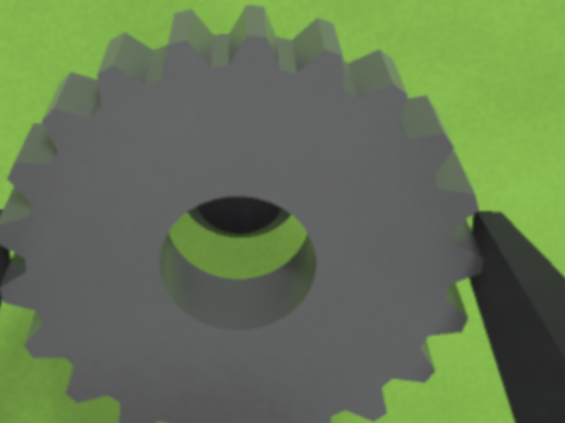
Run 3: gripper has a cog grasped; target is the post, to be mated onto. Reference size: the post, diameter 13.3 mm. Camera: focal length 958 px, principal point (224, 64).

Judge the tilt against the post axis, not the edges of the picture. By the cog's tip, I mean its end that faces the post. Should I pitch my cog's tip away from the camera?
No.
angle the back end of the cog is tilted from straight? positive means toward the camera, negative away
+5°
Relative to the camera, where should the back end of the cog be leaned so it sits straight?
Away from the camera
